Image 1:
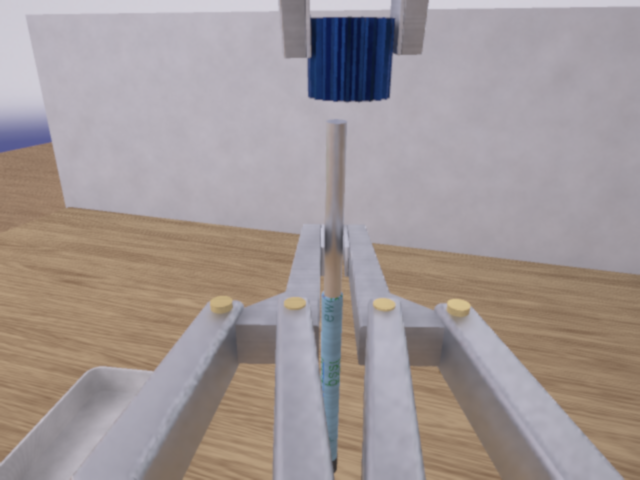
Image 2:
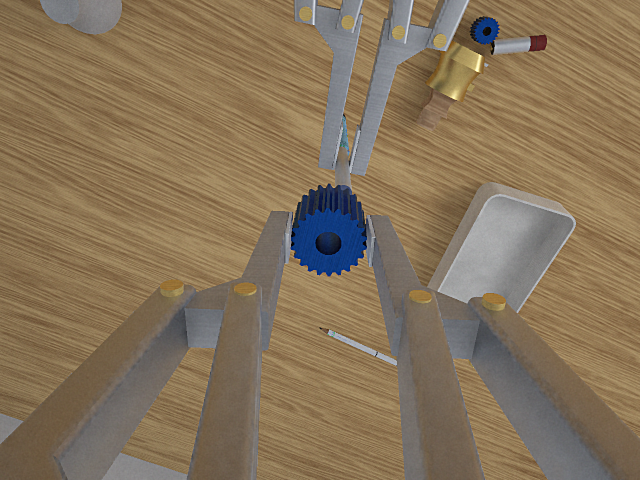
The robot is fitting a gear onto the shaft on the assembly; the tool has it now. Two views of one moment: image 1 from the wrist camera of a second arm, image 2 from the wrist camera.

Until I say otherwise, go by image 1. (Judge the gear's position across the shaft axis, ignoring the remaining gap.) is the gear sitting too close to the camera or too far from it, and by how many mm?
too far from the camera, 7.4 mm
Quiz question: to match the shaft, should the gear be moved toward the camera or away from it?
Toward it
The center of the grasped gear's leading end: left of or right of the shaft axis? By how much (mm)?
3.2 mm right
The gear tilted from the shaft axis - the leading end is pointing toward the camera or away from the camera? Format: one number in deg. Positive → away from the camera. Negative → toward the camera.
-3
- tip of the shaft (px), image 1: [336, 121]
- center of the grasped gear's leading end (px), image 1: [348, 96]
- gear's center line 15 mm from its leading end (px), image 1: [350, 40]
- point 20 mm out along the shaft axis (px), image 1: [338, 43]
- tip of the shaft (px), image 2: [343, 193]
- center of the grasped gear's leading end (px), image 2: [329, 216]
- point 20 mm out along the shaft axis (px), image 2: [344, 214]
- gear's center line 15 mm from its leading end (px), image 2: [328, 235]
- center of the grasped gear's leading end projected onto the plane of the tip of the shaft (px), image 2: [329, 210]
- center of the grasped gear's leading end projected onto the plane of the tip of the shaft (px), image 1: [347, 116]
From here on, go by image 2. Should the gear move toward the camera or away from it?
toward
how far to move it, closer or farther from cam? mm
closer, 6.4 mm
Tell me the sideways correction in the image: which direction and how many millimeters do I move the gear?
Right, 4.9 mm
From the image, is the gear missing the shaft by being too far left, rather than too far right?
Yes
